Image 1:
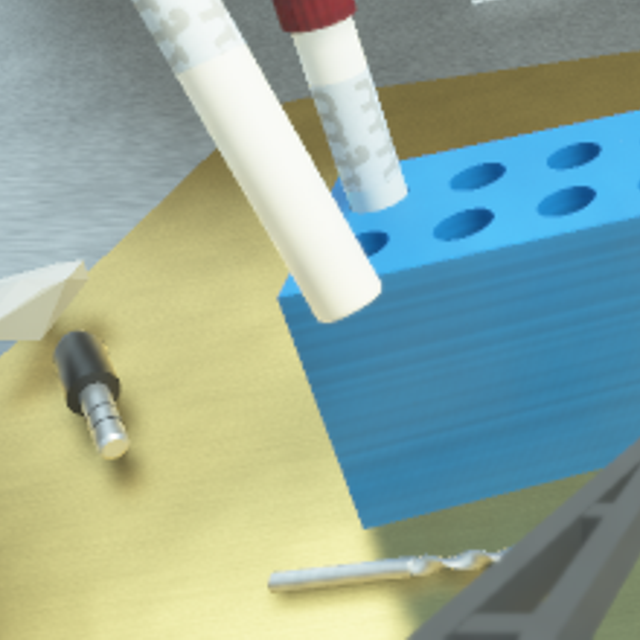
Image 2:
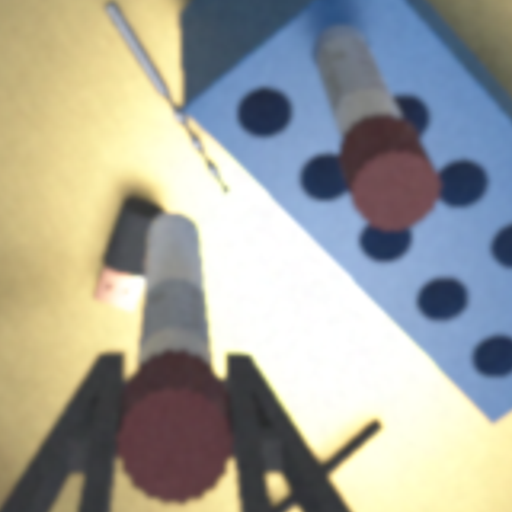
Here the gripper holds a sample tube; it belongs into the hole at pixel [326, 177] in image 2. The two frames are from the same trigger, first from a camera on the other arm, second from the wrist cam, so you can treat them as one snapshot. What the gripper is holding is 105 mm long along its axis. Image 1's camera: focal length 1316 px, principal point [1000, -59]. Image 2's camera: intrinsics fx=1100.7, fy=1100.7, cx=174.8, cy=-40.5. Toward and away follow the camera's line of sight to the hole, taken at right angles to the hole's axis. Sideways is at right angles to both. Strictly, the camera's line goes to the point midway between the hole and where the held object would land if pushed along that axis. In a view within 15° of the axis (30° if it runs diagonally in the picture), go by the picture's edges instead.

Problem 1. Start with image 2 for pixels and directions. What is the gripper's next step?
Tilt the sample tube's back end 2 degrees left and 18 degrees to the far side, pivoting on its leading end. Move the sample tube 35.1 mm right and 6.3 mm to the near side. Then push it straight in.

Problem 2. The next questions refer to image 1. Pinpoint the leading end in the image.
[352, 306]

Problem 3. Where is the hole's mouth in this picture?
[463, 224]

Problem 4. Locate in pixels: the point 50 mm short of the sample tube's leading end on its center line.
[216, 68]

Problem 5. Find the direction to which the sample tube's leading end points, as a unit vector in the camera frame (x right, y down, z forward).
[0.40, 0.90, 0.18]

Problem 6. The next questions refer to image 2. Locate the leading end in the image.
[175, 236]

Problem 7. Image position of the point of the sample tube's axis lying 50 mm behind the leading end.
[175, 308]

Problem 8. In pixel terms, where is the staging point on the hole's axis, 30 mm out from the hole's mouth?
[348, 253]

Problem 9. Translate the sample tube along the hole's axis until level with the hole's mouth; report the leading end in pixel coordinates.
[175, 223]

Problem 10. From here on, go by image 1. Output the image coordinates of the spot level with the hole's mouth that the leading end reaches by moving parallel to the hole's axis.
[360, 329]

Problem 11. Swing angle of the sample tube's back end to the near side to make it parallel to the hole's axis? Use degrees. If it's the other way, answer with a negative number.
+16
